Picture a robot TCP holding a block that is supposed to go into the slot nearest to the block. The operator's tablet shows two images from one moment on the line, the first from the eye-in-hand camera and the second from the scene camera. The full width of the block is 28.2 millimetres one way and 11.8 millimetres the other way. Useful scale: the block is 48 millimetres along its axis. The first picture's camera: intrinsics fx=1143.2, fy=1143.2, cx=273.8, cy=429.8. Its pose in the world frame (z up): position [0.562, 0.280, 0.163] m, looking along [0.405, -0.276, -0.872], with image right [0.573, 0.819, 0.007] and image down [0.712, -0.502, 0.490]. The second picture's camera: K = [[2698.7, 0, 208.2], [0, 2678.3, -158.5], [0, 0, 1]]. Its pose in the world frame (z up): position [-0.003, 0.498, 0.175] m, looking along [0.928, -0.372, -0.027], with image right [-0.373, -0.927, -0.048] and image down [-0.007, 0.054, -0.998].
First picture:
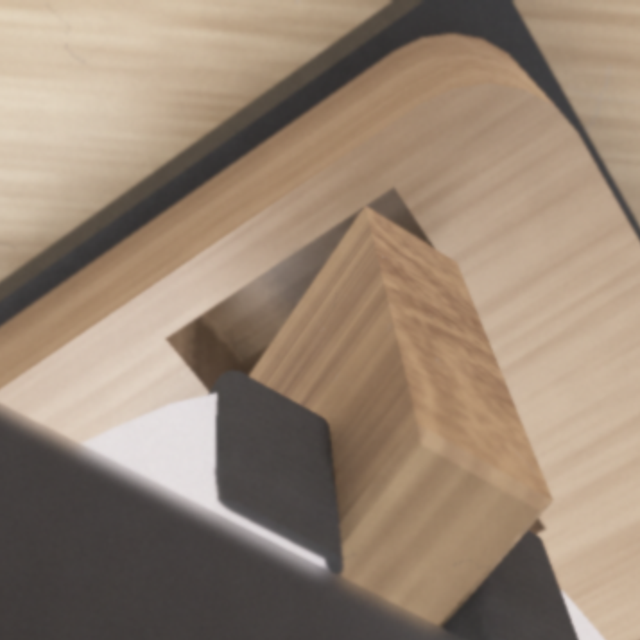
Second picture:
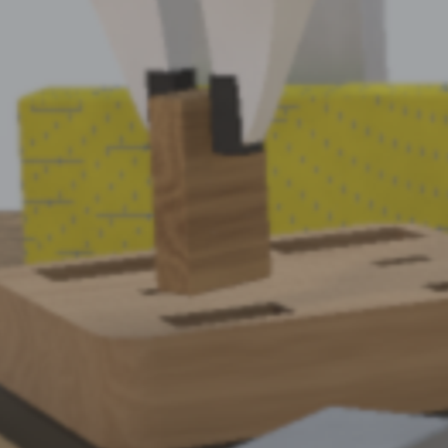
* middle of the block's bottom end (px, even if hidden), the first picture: (337, 335)
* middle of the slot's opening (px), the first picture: (313, 315)
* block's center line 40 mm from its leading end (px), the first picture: (364, 545)
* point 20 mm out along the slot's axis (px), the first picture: (320, 395)
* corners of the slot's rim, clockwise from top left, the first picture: (164, 338), (394, 186), (464, 292), (241, 431)
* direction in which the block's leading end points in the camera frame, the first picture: [-0.01, -0.49, 0.87]
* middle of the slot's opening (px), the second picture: (226, 314)
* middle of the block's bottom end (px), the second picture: (215, 285)
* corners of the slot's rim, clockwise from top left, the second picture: (154, 317), (273, 302), (298, 312), (177, 328)
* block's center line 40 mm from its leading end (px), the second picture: (207, 124)
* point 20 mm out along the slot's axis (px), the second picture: (222, 234)
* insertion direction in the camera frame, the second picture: [0.05, 1.00, 0.03]
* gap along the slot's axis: 7.6 mm
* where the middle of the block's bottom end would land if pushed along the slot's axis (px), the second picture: (216, 315)
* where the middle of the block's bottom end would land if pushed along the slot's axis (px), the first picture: (333, 308)
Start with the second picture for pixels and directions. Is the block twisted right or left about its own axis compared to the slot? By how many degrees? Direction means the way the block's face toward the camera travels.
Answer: right, 23 degrees
